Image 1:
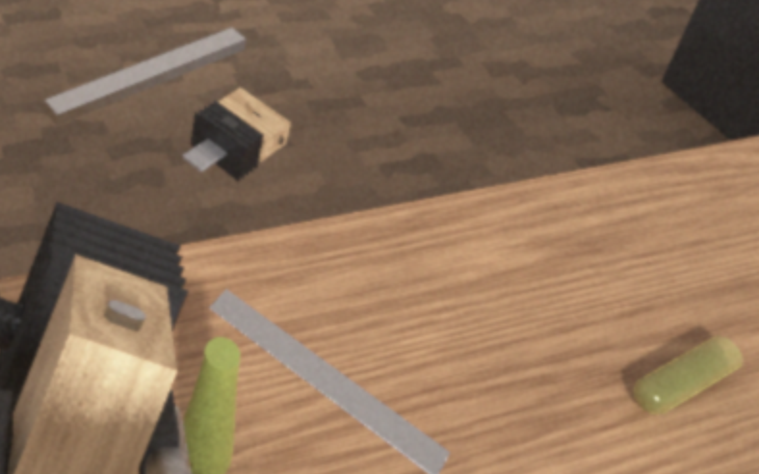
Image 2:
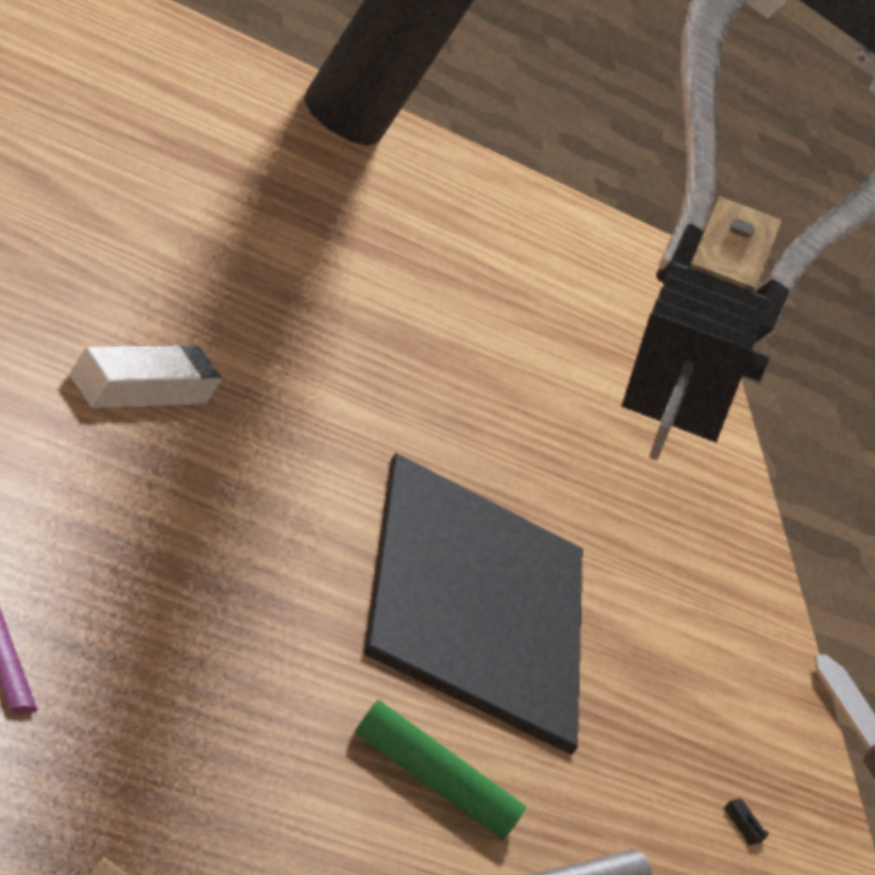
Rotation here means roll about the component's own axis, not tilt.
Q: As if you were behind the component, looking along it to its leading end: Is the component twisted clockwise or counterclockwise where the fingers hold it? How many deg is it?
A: clockwise, 20.2°

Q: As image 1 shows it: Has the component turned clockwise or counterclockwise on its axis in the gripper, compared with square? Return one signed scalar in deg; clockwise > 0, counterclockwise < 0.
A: +20.2

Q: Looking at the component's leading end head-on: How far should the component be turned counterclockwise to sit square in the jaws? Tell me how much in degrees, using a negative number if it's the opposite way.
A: -20.2

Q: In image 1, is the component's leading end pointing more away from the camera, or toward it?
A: away
